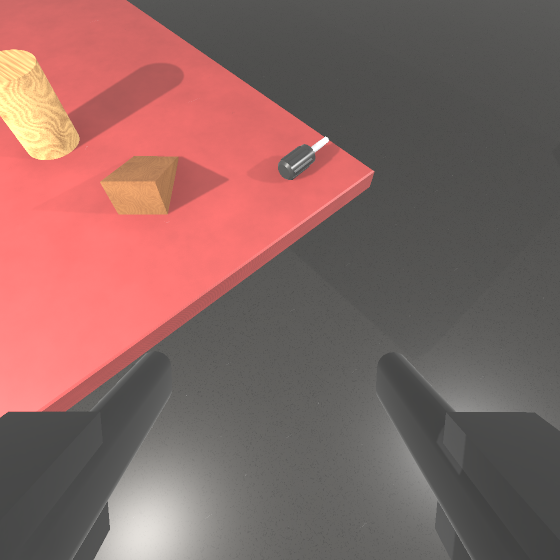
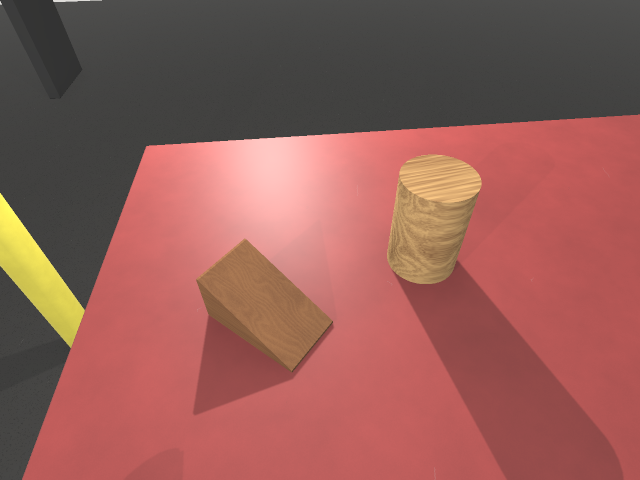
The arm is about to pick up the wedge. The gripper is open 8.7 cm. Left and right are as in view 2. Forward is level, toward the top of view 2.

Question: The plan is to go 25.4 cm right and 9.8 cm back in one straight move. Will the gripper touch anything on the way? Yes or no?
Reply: No
